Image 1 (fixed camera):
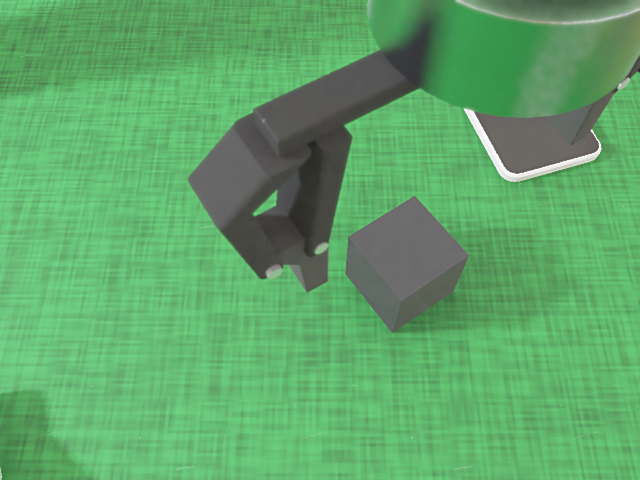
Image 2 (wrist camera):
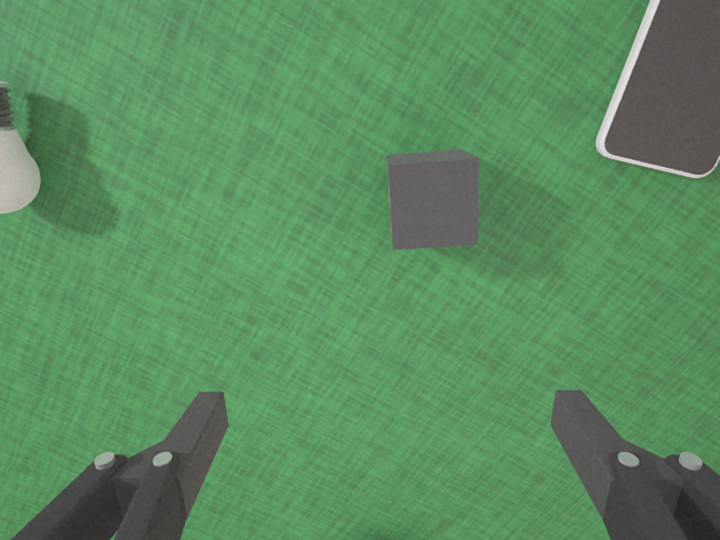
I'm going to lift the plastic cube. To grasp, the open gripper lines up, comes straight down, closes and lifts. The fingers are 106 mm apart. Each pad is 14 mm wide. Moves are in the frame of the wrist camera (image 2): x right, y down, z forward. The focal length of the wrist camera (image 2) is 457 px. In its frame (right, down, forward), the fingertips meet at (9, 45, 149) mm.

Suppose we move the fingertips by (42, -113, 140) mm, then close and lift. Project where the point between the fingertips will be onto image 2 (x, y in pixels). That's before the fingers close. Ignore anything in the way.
(440, 162)

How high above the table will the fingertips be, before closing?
5 mm

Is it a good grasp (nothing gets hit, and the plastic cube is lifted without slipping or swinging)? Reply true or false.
true

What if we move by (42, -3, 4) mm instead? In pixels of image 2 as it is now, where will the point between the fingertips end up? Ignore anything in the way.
(512, 395)

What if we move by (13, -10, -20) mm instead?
(438, 393)

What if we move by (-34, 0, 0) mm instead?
(284, 409)

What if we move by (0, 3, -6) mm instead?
(388, 425)

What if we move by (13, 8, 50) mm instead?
(411, 392)

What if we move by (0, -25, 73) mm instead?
(378, 311)

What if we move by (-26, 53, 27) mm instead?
(314, 524)

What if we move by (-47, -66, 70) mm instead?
(279, 226)
